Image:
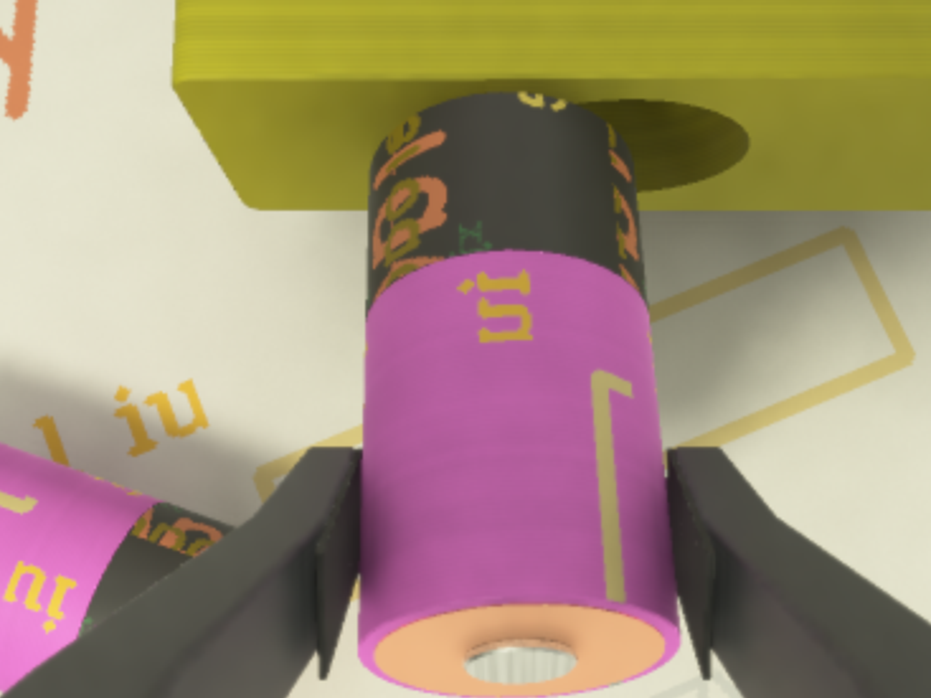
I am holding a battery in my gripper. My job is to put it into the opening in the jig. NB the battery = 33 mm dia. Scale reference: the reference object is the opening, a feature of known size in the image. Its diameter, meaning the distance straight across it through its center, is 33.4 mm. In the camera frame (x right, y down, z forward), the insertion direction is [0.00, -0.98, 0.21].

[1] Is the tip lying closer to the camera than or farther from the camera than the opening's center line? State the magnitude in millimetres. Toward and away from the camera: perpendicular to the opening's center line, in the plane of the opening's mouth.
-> Closer, 7.7 mm
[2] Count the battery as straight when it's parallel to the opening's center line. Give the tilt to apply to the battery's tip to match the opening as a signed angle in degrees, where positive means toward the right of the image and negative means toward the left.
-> +3°
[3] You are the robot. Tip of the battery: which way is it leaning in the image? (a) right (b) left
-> b
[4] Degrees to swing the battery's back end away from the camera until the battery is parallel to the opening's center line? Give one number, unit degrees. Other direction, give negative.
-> +18
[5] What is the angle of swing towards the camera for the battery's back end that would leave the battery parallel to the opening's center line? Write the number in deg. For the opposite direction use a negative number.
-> -18
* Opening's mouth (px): (620, 150)
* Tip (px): (501, 179)
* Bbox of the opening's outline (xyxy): [494, 99, 749, 193]
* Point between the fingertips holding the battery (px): (514, 498)
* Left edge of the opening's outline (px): (493, 152)
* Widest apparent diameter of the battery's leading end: 264 px
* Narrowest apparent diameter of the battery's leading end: 164 px
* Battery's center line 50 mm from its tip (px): (516, 554)
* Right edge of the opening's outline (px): (748, 148)
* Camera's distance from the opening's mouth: 17.8 cm
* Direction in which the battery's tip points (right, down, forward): [-0.04, -0.87, 0.50]
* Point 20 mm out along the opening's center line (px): (623, 298)
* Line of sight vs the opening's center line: 69 deg
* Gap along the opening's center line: 6.5 mm
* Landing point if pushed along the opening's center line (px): (501, 130)
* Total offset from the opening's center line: 17.1 mm
